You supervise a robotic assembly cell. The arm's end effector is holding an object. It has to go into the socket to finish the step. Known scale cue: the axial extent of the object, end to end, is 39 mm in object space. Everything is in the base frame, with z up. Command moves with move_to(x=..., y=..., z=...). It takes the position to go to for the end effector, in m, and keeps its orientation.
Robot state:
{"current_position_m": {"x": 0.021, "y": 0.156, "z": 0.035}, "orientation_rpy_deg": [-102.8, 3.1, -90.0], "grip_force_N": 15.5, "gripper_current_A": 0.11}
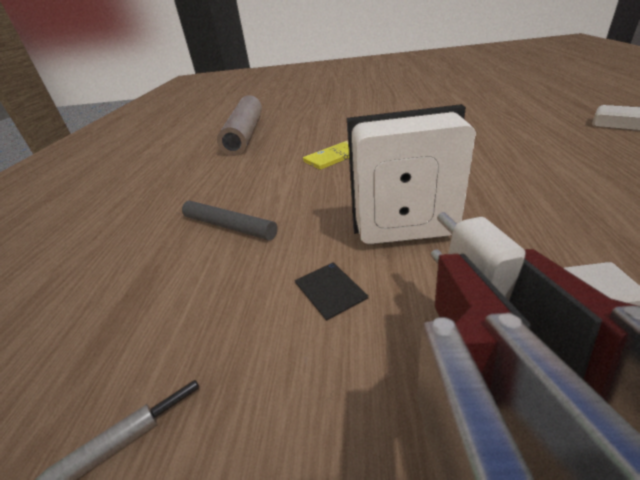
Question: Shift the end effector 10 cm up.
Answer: move_to(x=0.021, y=0.156, z=0.135)
